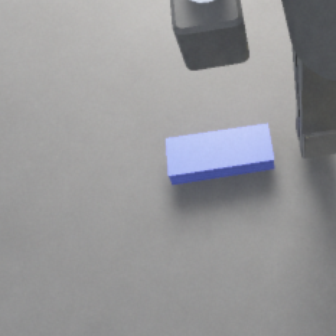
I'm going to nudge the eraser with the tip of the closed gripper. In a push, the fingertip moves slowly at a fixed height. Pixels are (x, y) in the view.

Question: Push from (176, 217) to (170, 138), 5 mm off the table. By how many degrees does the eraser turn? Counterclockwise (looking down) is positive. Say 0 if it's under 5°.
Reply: -52
